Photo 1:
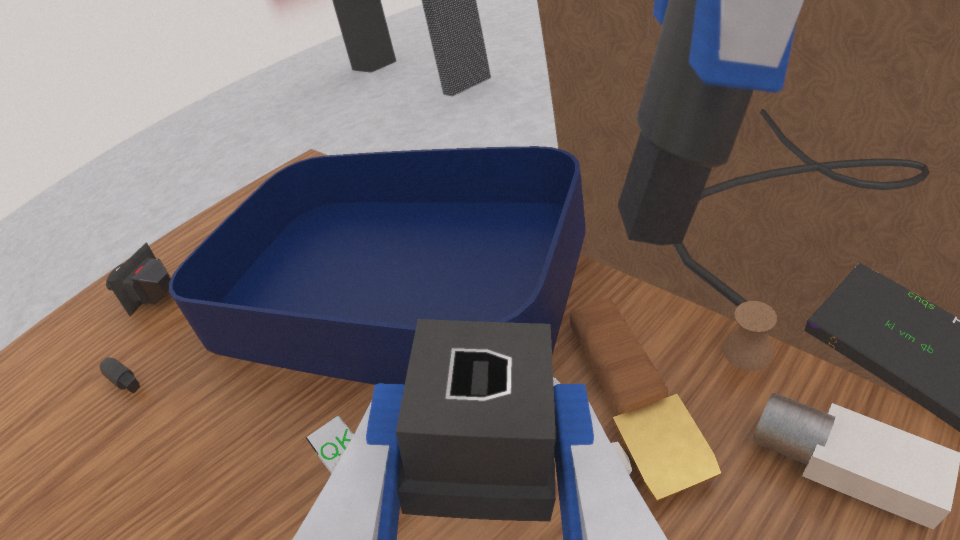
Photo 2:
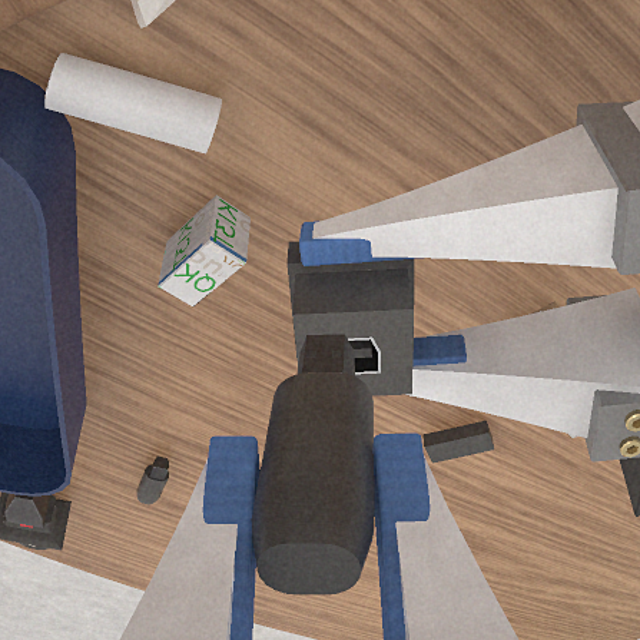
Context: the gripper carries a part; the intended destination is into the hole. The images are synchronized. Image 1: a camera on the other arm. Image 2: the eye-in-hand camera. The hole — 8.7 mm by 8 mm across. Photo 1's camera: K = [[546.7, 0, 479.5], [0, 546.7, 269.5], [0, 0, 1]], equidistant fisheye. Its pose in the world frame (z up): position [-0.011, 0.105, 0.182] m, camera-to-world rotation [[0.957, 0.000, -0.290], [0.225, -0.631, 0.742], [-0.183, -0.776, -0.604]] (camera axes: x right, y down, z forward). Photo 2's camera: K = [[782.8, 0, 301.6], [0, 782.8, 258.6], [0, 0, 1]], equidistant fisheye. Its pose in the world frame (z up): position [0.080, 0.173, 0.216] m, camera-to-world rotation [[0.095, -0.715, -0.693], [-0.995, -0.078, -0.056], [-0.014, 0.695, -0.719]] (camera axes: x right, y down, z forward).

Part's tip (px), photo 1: (649, 227)
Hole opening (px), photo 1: (479, 374)
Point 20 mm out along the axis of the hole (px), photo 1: (479, 265)
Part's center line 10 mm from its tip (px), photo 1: (674, 156)
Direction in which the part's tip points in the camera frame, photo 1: [-0.15, 0.79, 0.60]
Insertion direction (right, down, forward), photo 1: [0.00, 0.78, 0.62]
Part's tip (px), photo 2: (327, 354)
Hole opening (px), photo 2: (355, 356)
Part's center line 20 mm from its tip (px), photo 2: (320, 437)
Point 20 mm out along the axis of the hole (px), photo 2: (358, 433)
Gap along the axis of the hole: 23.6 mm
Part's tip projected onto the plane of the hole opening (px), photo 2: (327, 265)
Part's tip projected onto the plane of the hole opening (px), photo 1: (619, 356)
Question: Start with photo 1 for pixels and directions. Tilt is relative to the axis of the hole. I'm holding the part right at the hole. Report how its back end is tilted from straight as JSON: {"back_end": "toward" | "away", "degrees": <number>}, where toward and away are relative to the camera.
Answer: {"back_end": "away", "degrees": 3}
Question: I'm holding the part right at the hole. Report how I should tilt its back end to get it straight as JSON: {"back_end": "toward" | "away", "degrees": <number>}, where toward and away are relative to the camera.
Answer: {"back_end": "toward", "degrees": 3}
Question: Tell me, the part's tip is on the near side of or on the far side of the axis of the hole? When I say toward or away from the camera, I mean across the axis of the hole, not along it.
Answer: Far side
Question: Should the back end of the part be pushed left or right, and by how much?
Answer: Left, 8°
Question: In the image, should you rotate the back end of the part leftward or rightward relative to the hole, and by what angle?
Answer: Leftward, 8°
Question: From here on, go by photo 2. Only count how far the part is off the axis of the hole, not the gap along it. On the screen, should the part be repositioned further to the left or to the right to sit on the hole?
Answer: It should be repositioned further to the right.
